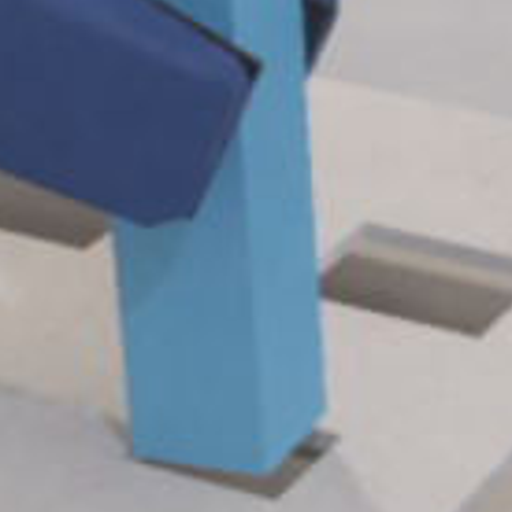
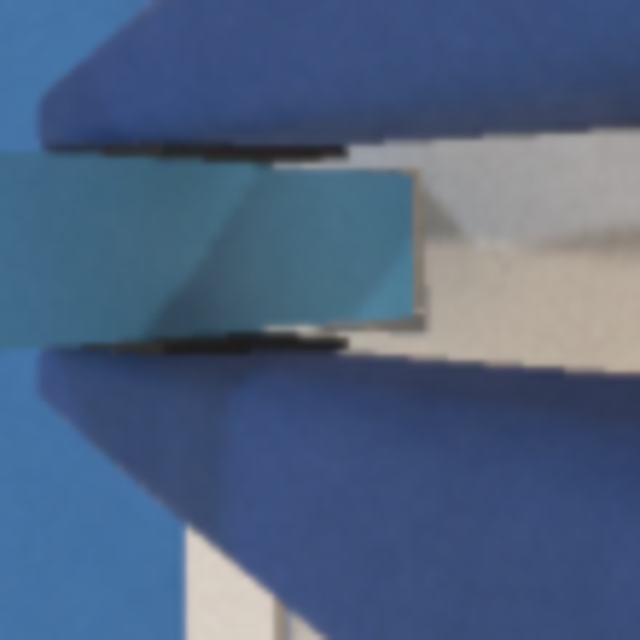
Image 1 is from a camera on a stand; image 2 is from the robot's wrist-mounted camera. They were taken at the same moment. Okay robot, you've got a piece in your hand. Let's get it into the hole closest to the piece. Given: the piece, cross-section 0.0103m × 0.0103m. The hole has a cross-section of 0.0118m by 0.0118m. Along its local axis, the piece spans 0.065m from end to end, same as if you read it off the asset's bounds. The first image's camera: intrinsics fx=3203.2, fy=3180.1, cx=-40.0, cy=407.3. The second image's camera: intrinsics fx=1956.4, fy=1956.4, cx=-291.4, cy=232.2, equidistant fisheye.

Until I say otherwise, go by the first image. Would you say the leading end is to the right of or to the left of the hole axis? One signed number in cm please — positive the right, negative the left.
-0.03
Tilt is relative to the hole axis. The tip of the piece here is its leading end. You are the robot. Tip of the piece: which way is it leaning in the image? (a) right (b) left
a
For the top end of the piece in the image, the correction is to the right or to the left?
right
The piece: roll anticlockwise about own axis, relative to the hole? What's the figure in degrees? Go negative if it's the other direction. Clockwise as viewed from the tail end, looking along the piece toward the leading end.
0
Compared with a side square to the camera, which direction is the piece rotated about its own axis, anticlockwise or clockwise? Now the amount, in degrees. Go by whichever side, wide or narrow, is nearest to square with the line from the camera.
27 deg clockwise
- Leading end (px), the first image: (230, 434)
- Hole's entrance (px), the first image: (233, 445)
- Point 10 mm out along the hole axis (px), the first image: (243, 318)
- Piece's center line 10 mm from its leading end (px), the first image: (220, 305)
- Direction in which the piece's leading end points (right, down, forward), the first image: [0.11, 0.90, 0.43]
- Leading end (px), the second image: (350, 245)
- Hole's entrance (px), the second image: (357, 250)
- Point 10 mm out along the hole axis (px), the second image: (278, 259)
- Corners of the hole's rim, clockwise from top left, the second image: (291, 171), (421, 169), (425, 332), (295, 326)
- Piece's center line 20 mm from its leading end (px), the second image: (212, 246)
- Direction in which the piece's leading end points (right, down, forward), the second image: [0.71, 0.00, 0.70]
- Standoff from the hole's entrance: 0.11 cm
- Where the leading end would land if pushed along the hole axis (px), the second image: (358, 244)
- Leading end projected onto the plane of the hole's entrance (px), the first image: (229, 447)
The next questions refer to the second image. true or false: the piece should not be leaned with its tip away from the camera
true
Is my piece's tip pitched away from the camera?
Yes.
